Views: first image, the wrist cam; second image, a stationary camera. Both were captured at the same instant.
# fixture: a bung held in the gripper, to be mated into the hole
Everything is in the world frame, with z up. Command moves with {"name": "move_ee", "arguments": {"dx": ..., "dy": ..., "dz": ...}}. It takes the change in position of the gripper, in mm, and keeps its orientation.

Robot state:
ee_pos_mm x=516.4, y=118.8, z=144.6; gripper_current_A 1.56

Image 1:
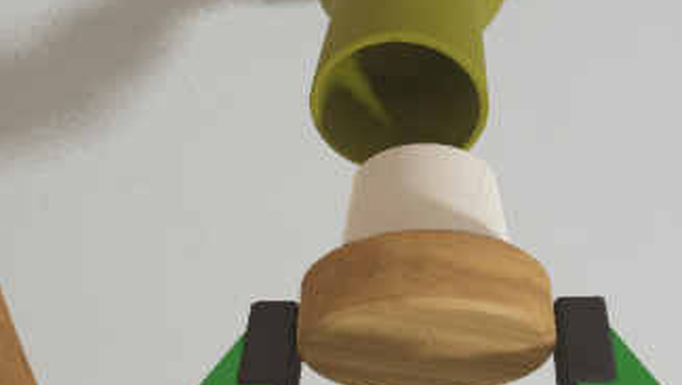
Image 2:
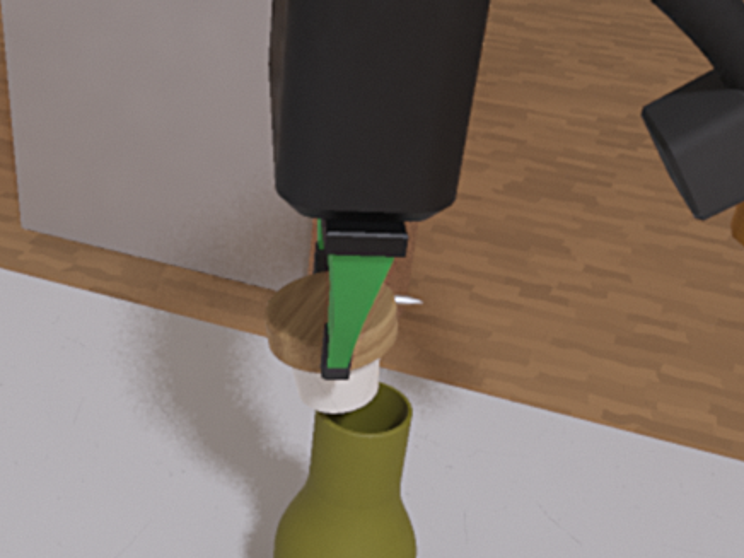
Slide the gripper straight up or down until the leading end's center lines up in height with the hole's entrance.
{"name": "move_ee", "arguments": {"dx": 0.0, "dy": 0.0, "dz": -9.9}}

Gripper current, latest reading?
1.56 A
